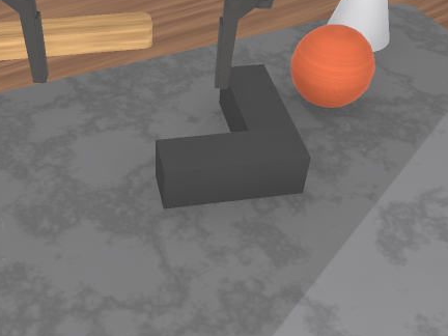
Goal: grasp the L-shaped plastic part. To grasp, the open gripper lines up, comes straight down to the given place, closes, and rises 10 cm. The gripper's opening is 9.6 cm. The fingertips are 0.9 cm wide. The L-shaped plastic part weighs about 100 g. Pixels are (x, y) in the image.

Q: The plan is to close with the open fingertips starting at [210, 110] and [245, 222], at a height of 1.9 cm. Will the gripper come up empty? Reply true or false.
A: false
